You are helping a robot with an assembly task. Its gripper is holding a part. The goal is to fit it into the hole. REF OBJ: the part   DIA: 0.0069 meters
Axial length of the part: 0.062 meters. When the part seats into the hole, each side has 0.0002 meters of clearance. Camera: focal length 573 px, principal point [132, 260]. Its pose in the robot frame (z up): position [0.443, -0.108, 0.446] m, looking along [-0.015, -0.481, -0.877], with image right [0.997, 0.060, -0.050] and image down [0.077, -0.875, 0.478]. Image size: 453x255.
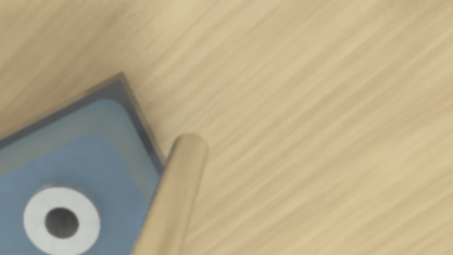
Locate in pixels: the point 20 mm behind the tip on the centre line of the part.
[171, 207]
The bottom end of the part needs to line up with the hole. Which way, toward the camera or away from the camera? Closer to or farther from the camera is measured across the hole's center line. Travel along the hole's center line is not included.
Away
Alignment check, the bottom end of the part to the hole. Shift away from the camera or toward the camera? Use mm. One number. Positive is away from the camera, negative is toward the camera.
22
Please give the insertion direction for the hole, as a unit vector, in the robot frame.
[0.00, 0.00, -1.00]
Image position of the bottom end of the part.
[190, 150]
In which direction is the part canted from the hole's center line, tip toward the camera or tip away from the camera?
Toward
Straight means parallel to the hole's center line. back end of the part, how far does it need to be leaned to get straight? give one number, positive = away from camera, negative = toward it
-11°
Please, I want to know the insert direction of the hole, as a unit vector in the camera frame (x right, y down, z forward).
[0.05, -0.48, 0.88]
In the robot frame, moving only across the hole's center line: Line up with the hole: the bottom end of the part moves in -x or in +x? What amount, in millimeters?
-x, 25 mm
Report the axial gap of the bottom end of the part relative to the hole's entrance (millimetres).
6 mm
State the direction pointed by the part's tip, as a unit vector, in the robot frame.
[0.17, 0.17, -0.97]
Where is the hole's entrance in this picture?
[61, 223]
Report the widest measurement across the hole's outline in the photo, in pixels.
35 px
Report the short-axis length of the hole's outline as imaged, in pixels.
31 px
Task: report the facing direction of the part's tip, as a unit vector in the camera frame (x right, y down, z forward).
[0.23, -0.60, 0.77]
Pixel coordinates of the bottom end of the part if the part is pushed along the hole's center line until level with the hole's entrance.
[189, 140]
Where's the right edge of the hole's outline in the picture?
[79, 226]
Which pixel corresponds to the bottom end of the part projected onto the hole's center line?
[57, 235]
